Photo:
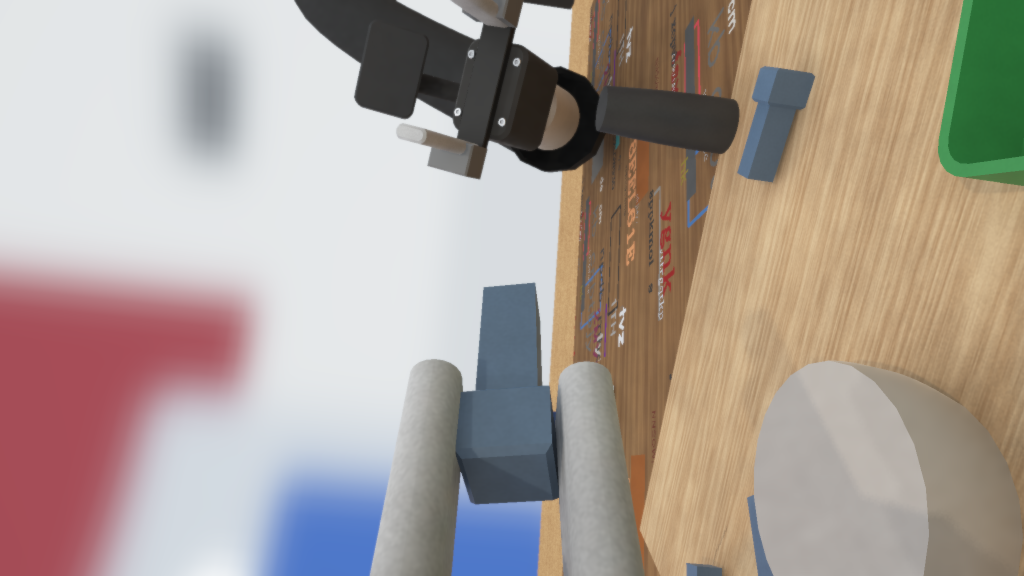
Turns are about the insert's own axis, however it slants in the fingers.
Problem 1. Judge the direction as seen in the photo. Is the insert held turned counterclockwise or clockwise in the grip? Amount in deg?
8.0° counterclockwise
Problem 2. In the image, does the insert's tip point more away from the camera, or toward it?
Away
